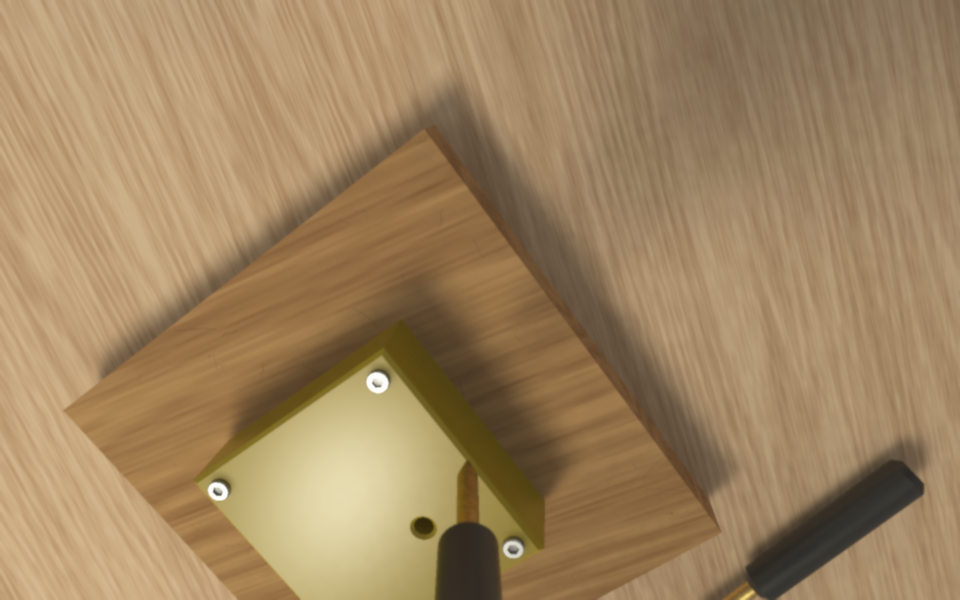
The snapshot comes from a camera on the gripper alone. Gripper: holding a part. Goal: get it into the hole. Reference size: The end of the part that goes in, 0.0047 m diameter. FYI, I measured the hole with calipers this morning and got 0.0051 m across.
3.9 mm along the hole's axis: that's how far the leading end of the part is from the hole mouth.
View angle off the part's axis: 30°
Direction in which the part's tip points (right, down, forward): [-0.02, -0.30, 0.95]
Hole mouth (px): (423, 528)
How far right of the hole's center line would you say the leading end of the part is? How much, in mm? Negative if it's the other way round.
6.4
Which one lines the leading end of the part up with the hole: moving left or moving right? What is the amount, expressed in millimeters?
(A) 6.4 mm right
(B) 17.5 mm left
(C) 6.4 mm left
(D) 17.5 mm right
C
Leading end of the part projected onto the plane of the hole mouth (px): (469, 452)
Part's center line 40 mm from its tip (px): (468, 574)
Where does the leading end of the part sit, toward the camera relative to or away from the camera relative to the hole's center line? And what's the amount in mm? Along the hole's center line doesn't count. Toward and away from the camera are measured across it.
Toward, 23.7 mm
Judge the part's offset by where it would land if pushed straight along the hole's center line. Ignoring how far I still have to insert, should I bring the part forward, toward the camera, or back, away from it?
I should bring it back.
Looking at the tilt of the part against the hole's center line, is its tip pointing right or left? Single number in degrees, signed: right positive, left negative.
-6
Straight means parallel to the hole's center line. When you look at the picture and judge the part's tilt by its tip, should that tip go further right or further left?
The tip should go further right.
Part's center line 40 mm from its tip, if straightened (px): (443, 572)
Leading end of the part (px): (467, 461)
